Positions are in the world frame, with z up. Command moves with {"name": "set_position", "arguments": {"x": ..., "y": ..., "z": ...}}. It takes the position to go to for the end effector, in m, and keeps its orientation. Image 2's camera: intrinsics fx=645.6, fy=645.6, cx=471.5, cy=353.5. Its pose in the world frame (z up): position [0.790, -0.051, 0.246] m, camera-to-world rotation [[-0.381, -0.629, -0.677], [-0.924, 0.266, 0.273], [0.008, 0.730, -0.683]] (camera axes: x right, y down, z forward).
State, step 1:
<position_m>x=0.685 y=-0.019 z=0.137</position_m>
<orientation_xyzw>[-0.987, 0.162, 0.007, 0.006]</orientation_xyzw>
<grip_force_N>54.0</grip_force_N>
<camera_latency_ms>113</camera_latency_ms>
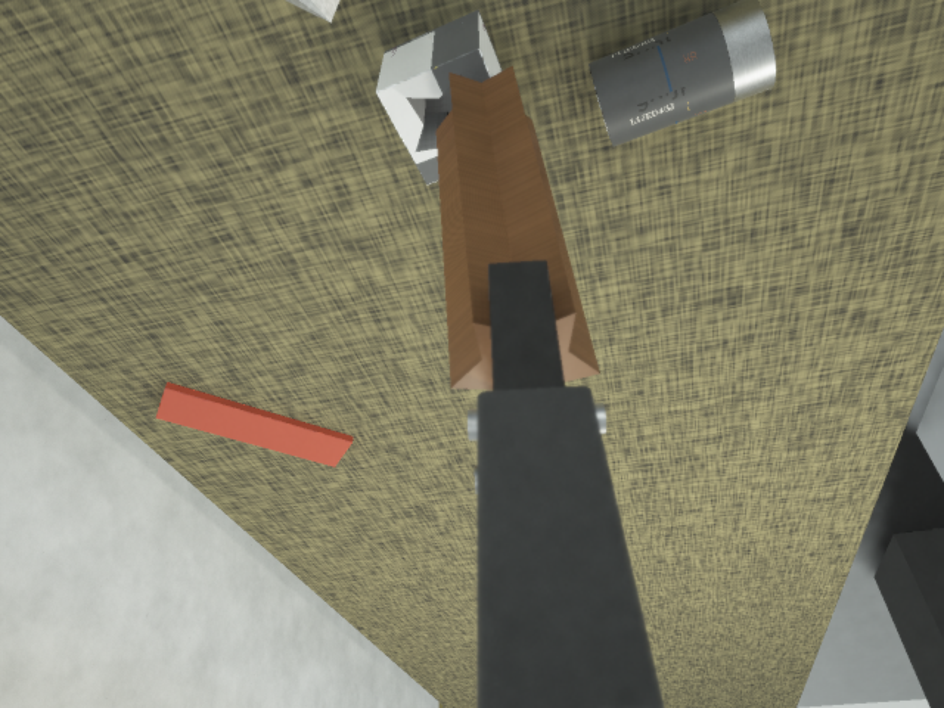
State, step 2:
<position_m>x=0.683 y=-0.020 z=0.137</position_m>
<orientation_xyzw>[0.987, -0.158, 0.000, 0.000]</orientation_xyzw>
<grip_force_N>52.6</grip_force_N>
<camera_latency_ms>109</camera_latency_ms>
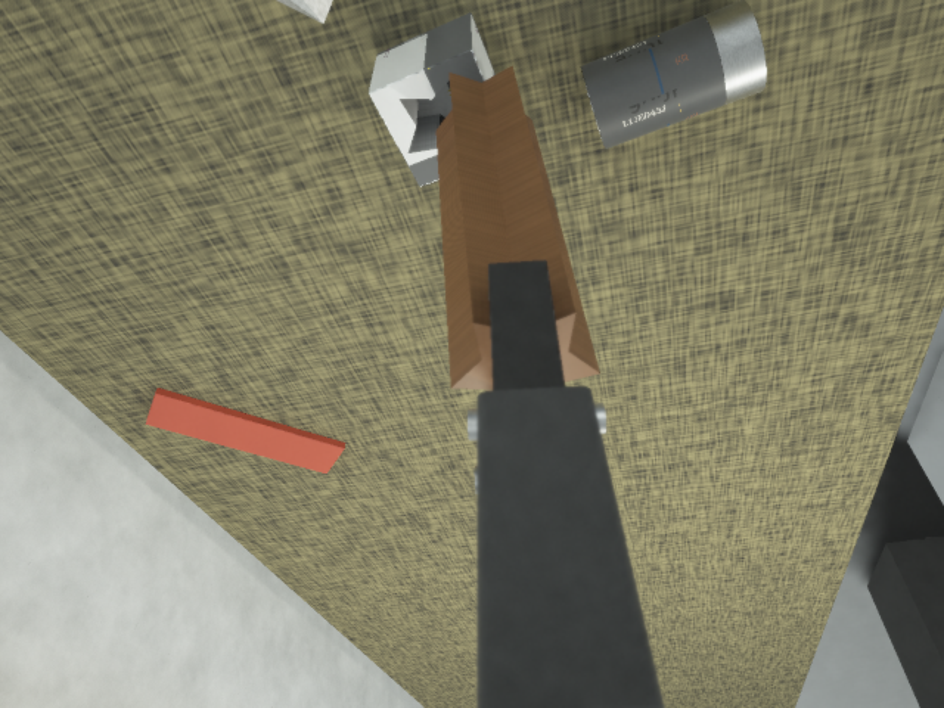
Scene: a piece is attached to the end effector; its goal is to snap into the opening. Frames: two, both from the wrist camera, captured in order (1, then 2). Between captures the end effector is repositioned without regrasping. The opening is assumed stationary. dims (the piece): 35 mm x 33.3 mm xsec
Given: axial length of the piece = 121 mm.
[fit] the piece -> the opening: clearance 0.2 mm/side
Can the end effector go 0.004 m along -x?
{"name": "set_position", "arguments": {"x": 0.679, "y": -0.020, "z": 0.137}}

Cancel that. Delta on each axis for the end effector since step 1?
x=-0.002 y=-0.001 z=0.000

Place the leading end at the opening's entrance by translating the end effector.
{"name": "set_position", "arguments": {"x": 0.680, "y": -0.003, "z": 0.129}}
